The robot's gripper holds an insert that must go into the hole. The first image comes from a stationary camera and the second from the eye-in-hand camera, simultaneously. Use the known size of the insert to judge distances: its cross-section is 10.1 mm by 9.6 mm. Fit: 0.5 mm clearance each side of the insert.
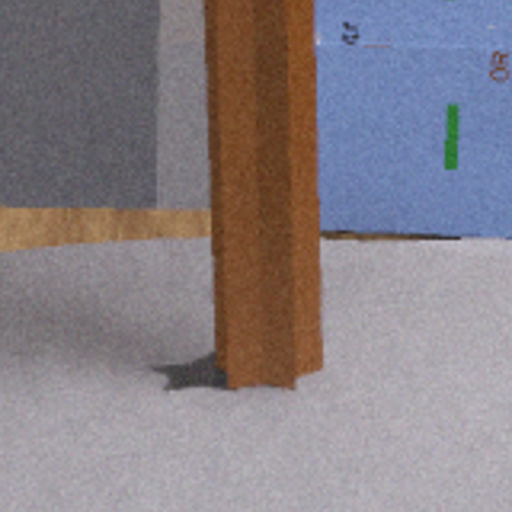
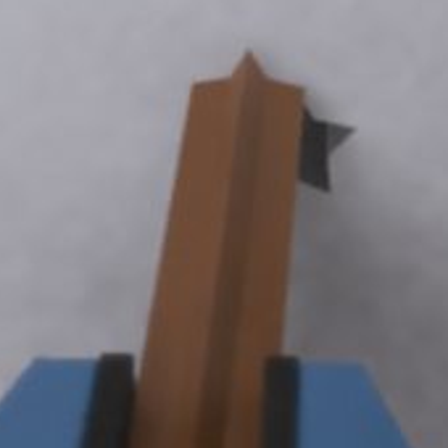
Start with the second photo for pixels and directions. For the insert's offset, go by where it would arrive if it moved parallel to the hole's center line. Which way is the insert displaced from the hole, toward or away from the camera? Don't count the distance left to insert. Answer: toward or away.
toward
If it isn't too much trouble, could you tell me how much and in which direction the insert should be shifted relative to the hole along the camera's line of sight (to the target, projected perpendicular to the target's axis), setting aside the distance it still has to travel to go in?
5 mm away from the camera
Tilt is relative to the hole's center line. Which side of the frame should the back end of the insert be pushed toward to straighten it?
Right
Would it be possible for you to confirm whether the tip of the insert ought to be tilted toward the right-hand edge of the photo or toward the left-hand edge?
It ought to be tilted toward the left-hand edge.
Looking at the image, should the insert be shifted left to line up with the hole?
No
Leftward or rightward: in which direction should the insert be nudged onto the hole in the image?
Rightward
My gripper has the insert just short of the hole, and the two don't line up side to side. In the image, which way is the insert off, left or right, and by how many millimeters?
Left, 4 mm
